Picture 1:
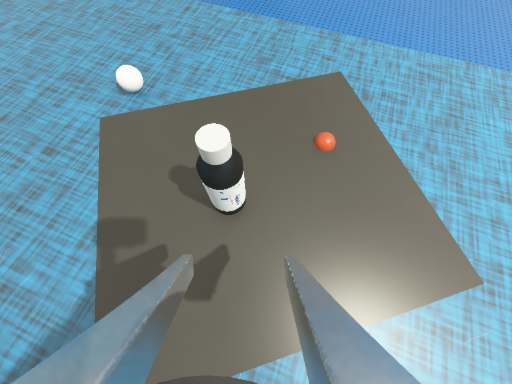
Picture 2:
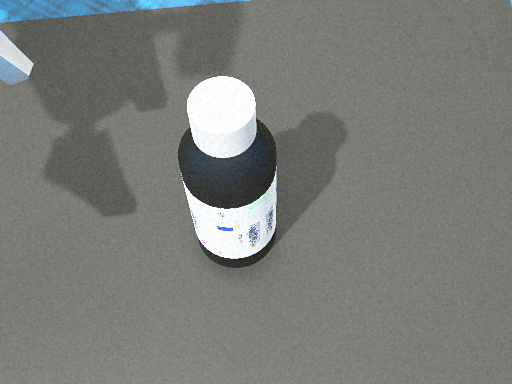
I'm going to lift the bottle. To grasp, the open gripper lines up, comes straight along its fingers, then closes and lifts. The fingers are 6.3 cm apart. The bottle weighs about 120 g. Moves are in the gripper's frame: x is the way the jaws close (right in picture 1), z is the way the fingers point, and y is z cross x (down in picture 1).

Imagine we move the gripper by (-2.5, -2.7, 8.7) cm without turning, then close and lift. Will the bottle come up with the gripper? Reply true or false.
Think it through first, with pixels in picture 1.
Open fingertips: (191, 199) and (250, 199)
Their height above the table: 5.6 cm
Way in: clear.
The fingers overlap it by 1.0 cm from their tips.
They meet a corner or a slope.
That's too steep for friction to hold.
Answer: false
